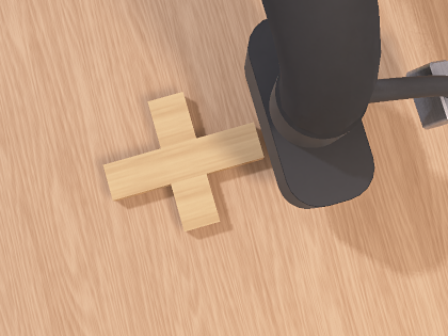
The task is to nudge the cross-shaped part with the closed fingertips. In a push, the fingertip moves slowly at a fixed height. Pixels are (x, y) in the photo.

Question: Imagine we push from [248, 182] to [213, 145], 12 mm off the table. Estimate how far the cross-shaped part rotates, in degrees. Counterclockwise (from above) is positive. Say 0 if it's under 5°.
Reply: 22
